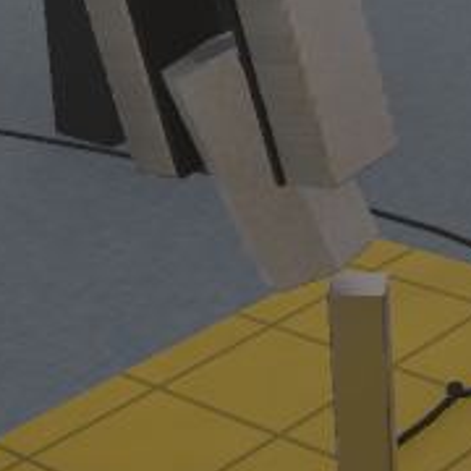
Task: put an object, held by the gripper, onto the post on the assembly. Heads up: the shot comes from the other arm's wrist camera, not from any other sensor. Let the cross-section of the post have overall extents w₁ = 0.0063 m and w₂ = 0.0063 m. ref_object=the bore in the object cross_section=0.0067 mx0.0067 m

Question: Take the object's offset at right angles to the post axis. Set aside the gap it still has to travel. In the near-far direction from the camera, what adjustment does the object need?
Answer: Move it nearer the camera.
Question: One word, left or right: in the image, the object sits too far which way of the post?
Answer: left
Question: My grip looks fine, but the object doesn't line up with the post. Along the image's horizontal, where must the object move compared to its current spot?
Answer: To the right of it.
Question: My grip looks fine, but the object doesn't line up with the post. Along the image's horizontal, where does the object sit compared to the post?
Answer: To the left of it.
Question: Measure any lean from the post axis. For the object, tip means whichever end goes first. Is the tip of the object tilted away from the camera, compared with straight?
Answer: No
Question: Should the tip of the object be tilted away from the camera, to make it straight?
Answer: Yes
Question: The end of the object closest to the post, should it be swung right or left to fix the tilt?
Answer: It should be swung left.
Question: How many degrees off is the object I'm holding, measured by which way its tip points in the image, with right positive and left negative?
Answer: 21.3°
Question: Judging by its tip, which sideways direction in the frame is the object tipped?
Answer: Right
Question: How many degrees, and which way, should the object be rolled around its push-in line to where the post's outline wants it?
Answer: 26.0° clockwise.
